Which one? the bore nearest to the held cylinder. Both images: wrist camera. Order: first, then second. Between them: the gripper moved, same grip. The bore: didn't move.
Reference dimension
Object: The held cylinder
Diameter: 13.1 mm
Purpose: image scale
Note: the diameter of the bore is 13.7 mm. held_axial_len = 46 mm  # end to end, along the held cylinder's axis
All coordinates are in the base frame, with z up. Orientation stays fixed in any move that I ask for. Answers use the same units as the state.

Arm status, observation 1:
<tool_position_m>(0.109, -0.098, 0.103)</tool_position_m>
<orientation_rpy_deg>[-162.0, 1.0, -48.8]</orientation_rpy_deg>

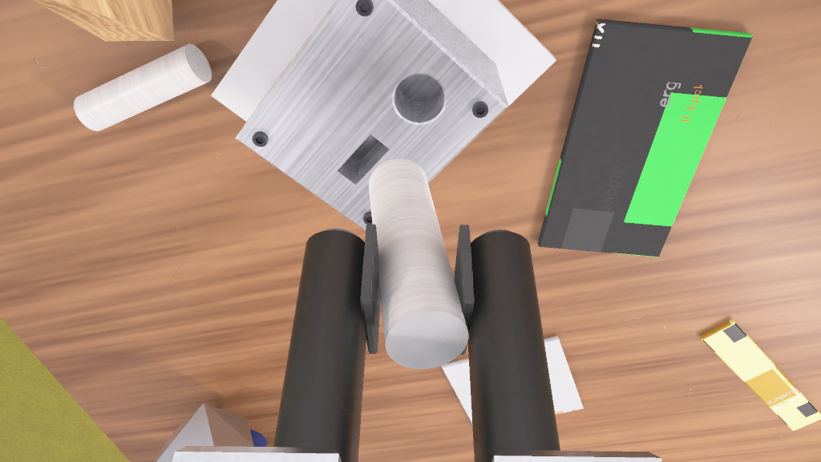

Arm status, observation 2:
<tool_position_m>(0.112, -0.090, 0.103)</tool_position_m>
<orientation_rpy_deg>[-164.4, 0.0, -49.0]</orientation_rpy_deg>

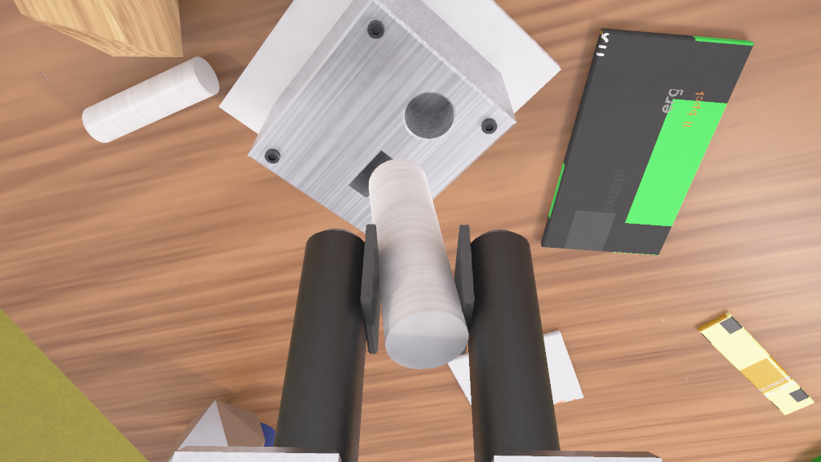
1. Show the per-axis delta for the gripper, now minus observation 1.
(0.003, 0.008, 0.000)
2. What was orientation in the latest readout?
[-164.4, 0.0, -49.0]
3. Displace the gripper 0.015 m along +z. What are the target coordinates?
(0.112, -0.090, 0.118)
